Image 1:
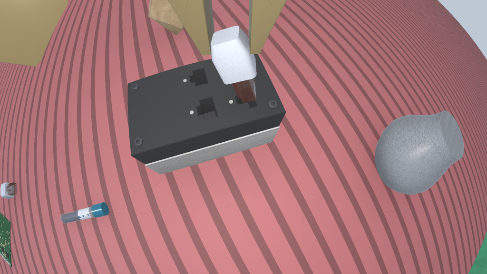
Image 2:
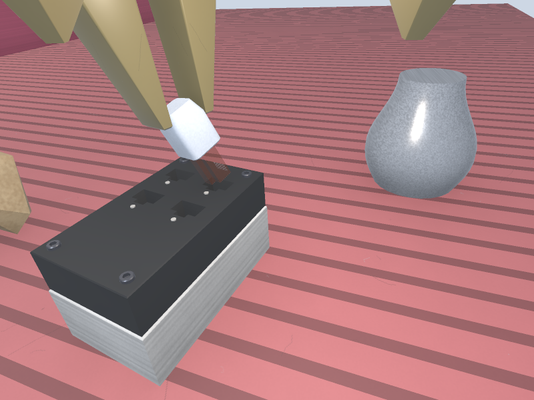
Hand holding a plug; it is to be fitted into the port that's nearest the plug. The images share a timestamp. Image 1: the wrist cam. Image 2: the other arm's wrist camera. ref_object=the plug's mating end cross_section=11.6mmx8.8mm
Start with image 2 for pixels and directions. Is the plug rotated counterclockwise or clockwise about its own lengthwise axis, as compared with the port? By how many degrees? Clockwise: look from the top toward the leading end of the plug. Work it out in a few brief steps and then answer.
Across its leading end, its midline runs from [210, 182] to [224, 168]
Matched to the port, that would run from [212, 182] to [222, 168]
So it's rolled about 17° clockwise
Answer: 17° clockwise
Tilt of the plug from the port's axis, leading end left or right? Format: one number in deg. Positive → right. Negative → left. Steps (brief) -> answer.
Leading end at [217, 175]
30 mm back along its center line: [179, 116]
If it were straight, that would be at [208, 106]
The difference has a component of 30.2 px left
At about 2.67 px/mm, that's 30.2 / 2.67 = 11.3 mm
Its top leans asin(11.3 / 30) = 22° that way, so its leading end points right
Answer: 22
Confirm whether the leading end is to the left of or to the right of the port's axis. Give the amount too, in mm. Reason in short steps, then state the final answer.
Leading end at [217, 175], port at [218, 183]
Gap along the axis ≈ 3.3 mm
Pushed straight in, it lands at [218, 182]
Its miss has a component of 0.8 px right
Scale that way ≈ 2.34 px/mm
Offset = 0.8 / 2.34 = 0.3 mm
Answer: 0.3 mm right
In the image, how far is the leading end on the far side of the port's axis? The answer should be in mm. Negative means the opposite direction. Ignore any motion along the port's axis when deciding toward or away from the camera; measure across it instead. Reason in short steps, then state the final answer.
Image 2: leading end at [217, 175], port at [218, 183]
Image 1: leading end at [249, 93], port at [247, 98]
Let g be the gap along the axis, d the offset away from image 2's camera, and s the offset to the right in image 2
s ≈ 0.4 mm
In image 2 it looks 3.5 mm out along the axis: 0.87 g + 0.49 d = 3.5
In image 1 it looks 0.9 mm across the axis (right is positive): 0.45 d + 0.89 s = 0.9
Solving: g = 3.3 mm, d = 1.2 mm
Answer: 1.2
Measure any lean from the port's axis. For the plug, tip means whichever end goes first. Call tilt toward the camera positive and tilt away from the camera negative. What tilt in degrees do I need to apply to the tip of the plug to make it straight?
+3°
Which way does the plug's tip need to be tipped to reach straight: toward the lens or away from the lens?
Toward the lens, by 3°.
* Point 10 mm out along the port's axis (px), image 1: [248, 86]
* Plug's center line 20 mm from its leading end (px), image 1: [236, 62]
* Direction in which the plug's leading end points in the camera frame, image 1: [0.28, 0.50, 0.82]
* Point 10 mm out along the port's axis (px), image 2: [215, 162]
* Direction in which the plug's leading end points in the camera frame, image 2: [0.41, 0.70, 0.59]
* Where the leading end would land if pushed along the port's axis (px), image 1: [249, 96]
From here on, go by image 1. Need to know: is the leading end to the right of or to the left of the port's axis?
Right
